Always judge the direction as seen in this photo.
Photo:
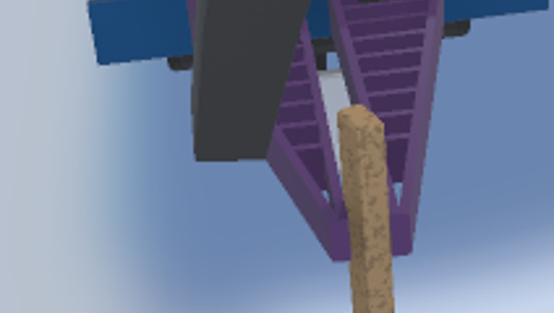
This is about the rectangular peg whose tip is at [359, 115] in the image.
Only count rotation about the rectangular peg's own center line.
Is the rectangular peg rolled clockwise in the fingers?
No
